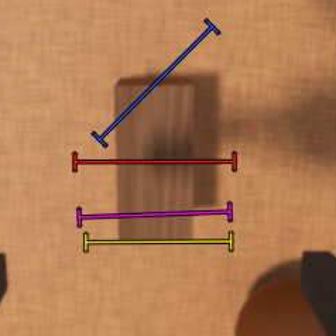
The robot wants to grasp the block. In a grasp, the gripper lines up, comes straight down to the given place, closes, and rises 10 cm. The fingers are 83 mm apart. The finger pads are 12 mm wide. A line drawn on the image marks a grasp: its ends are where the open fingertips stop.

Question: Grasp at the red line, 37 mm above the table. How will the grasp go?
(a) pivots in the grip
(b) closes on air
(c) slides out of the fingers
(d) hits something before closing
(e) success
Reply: e
